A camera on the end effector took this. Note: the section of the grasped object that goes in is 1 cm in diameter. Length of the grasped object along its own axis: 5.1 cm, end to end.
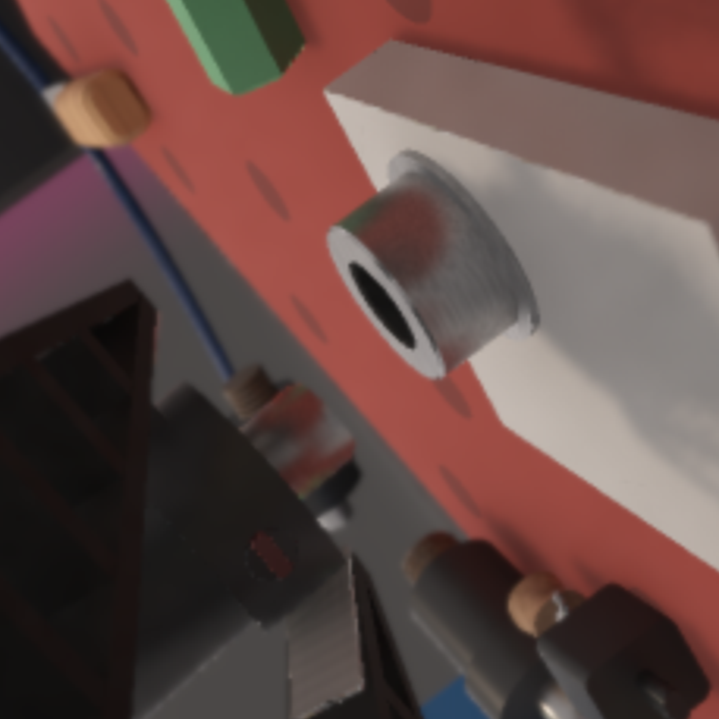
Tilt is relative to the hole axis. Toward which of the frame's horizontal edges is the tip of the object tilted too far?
Toward the top edge
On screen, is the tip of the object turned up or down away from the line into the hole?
up
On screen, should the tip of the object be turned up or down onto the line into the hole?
down
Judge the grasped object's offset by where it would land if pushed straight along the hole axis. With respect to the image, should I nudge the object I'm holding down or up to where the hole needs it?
up
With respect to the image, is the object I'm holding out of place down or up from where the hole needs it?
down
